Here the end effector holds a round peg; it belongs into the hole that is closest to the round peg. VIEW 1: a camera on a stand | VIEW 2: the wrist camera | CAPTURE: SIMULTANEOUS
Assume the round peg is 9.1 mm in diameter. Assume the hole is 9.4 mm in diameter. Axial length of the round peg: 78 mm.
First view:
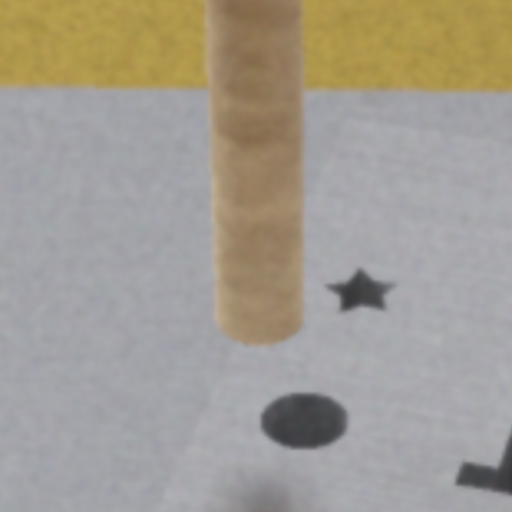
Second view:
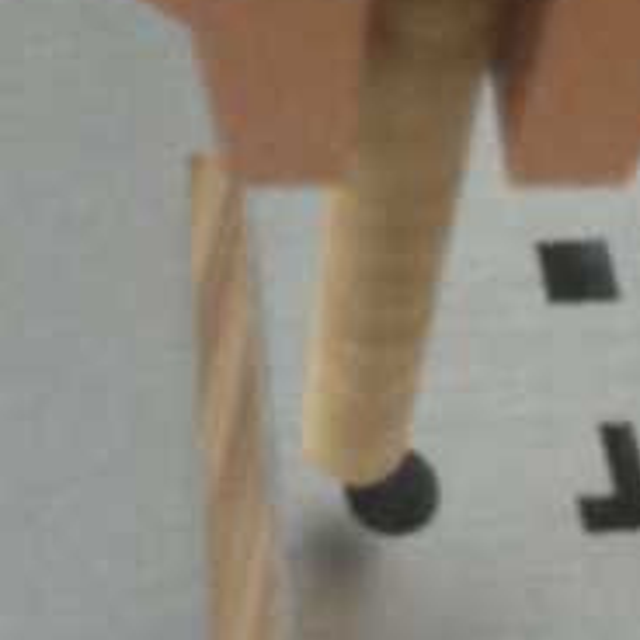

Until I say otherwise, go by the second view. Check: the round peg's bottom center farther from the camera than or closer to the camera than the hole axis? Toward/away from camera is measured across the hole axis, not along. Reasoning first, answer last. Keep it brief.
The second view: bottom at (354, 440), hole at (392, 489)
The first view: bottom at (260, 325), hole at (304, 420)
Let g be the gap along the axis, d the offset away from the second view's camera, and s the offset to the right in the second view
s ≈ -4.2 mm
In the second view it looks 3.3 mm out along the axis: 0.41 g + 0.91 d + 0.03 s = 3.3
In the first view it looks 9.8 mm out along the axis: 0.76 g + 0.54 d - 0.35 s = 9.8
Solving: g = 12.2 mm, d = -1.7 mm
So: closer
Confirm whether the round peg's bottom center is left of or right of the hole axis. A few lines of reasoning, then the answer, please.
Bottom at (354, 440), hole at (392, 489)
Gap along the axis ≈ 12.2 mm
Pushed straight in, it lands at (345, 497)
Its miss has a component of 44.0 px left
Scale that way ≈ 10.57 px/mm
Offset = 44.0 / 10.57 = 4.2 mm
So: left
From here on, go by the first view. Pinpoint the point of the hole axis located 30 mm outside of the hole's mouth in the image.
(303, 186)
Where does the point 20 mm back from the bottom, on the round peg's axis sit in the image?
(257, 163)
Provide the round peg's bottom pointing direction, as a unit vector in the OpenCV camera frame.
[0.01, 0.76, 0.66]
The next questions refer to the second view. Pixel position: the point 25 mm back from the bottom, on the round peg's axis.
(377, 294)
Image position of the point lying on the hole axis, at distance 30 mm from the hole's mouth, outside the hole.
(425, 332)
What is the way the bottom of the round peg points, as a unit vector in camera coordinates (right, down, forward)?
[-0.01, 0.64, 0.76]
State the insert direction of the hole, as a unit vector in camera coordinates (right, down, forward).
[-0.01, 0.64, 0.76]
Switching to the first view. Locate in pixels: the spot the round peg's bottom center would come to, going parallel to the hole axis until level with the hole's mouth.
(262, 416)
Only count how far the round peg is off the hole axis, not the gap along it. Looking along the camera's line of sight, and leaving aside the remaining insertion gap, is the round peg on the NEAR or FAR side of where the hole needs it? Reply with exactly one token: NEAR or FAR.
FAR
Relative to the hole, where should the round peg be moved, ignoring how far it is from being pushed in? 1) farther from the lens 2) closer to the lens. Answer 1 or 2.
2
